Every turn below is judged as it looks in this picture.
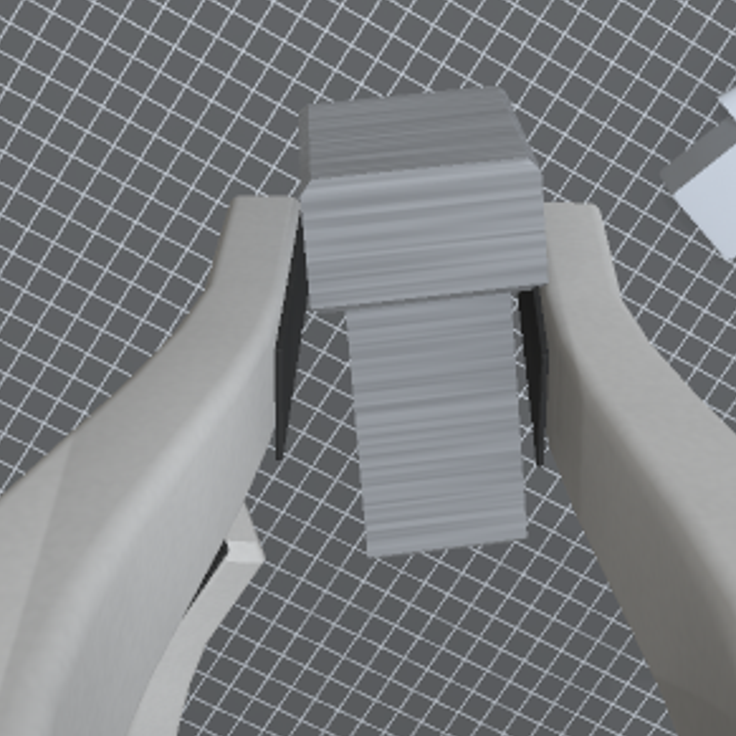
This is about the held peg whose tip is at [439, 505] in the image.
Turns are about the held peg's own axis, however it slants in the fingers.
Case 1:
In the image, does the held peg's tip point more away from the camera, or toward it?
away
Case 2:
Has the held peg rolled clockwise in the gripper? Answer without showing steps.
no
